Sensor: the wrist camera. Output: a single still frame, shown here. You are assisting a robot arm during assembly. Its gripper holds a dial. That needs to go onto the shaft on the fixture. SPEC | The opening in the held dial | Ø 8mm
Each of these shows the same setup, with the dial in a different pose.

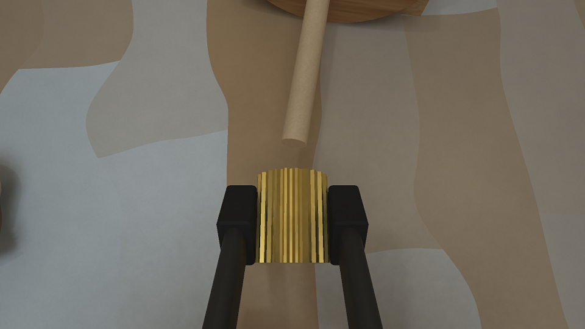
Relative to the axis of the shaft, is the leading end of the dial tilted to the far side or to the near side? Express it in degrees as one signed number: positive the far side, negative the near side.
+1

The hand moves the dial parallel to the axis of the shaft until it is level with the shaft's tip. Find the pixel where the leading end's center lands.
(298, 137)

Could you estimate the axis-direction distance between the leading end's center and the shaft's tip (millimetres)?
11.5 mm

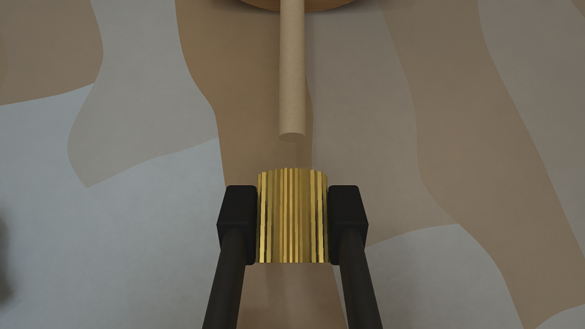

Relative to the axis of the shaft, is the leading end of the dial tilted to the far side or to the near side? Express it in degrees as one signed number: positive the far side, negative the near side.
0

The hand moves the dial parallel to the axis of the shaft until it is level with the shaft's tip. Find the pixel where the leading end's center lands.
(292, 137)

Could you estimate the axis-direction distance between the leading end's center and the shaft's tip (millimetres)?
11.4 mm

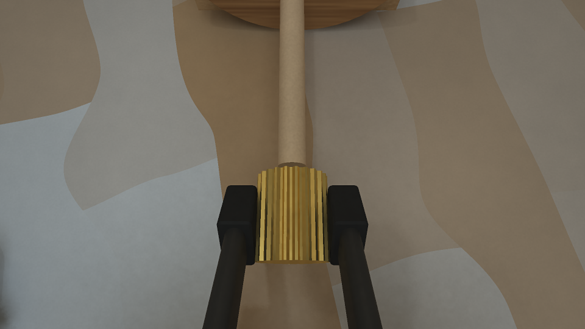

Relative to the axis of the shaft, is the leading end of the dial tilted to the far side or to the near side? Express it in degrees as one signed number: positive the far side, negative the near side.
+3

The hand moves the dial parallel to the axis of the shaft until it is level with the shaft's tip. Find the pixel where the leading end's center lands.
(292, 166)

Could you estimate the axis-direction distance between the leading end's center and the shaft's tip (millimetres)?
3.1 mm

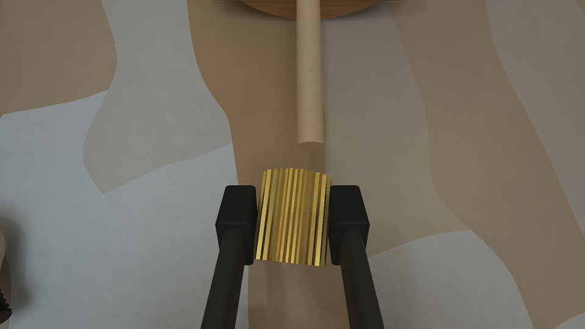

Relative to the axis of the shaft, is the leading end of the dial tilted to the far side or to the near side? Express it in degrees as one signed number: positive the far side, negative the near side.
0

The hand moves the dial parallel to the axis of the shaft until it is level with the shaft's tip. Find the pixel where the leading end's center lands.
(297, 143)

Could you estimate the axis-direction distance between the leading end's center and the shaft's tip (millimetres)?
9.6 mm

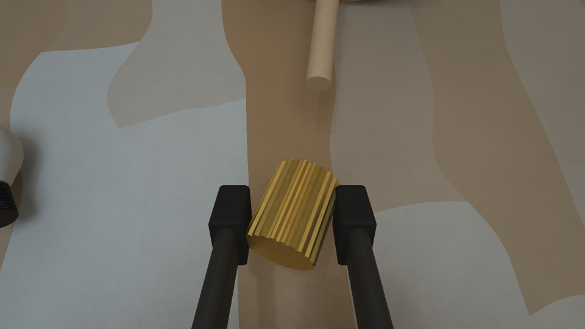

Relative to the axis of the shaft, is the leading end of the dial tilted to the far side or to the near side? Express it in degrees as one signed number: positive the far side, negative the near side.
+11

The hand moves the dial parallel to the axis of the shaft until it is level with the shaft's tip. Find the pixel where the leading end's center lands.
(318, 88)

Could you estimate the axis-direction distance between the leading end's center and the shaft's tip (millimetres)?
29.9 mm

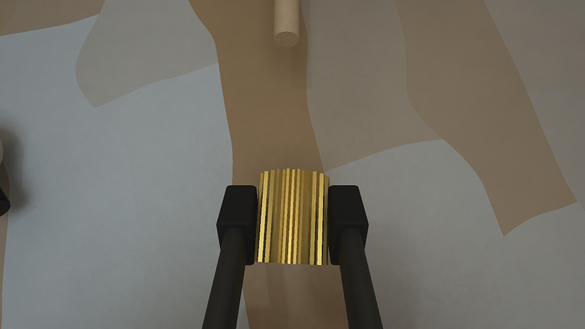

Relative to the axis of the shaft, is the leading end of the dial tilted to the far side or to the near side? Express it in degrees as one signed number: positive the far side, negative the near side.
0

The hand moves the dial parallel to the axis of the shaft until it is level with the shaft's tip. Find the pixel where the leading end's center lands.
(294, 40)

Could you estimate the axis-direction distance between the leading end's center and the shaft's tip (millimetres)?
42.5 mm

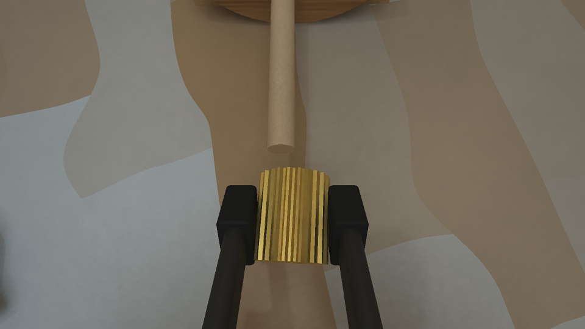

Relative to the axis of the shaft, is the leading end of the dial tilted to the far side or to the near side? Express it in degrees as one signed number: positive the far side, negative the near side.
0

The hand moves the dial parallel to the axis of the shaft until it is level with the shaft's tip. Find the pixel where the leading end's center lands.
(294, 148)

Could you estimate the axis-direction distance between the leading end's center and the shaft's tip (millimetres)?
8.3 mm
